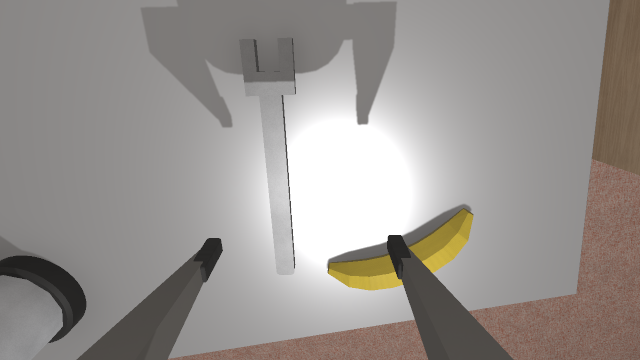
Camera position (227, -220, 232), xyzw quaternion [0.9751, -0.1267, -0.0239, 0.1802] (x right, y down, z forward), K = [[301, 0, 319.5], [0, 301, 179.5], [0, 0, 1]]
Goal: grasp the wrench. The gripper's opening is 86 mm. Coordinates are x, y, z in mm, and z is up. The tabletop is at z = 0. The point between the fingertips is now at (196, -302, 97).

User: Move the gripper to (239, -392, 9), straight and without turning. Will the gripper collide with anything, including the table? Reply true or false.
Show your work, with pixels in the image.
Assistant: Path of the gripper's tip: (304, 243) to (383, 262)
Height above the table: 97 mm to 9 mm
After 107 mm, a finger hits the banana at (427, 262).
Answer: true

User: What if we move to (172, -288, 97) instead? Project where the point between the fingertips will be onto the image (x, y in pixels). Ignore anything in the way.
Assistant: (250, 230)

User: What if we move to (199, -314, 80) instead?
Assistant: (315, 242)
